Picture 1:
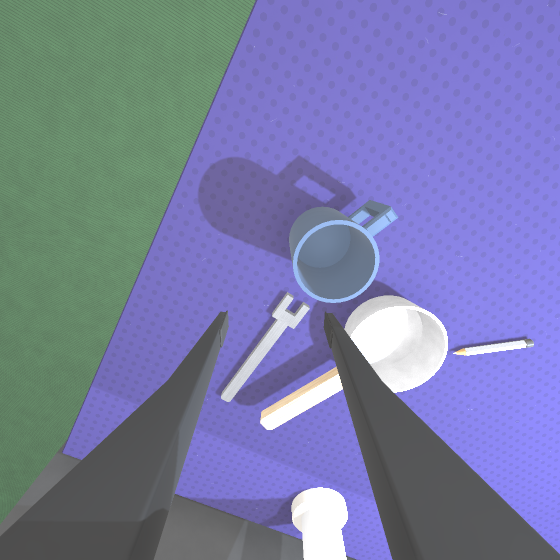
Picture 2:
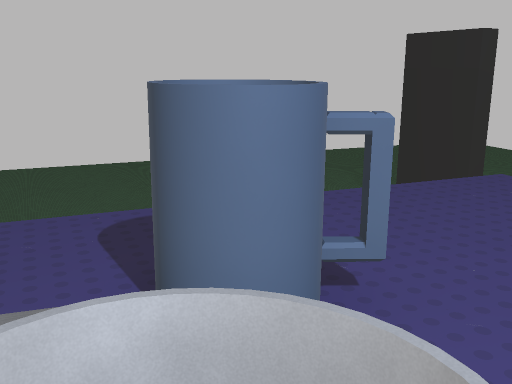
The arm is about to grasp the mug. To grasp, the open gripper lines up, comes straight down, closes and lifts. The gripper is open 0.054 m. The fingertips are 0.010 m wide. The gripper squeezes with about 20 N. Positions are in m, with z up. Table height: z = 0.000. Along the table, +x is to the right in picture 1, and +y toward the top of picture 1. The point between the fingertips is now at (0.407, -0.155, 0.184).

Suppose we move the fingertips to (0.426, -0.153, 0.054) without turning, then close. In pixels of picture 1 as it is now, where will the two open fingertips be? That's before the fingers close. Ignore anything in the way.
(268, 253) and (323, 254)

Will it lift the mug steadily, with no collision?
Yes.

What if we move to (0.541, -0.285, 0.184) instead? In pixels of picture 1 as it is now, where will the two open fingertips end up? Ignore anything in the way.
(425, 480) and (500, 480)

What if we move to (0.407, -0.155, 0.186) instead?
(228, 320) and (324, 321)

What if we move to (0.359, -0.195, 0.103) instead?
(190, 315) and (252, 316)

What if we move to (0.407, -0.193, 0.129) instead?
(242, 329) and (311, 329)

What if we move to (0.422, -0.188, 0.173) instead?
(257, 356) and (341, 357)

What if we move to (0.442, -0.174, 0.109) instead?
(285, 296) and (351, 297)

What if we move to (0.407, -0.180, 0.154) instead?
(237, 330) and (315, 330)
